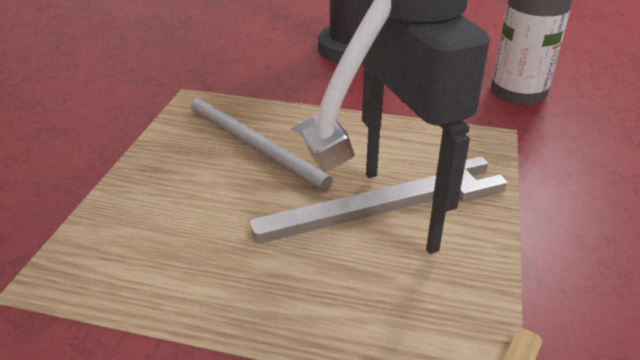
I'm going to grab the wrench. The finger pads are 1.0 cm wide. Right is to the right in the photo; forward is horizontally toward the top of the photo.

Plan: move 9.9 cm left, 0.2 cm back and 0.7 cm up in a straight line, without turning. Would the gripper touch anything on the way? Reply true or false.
true
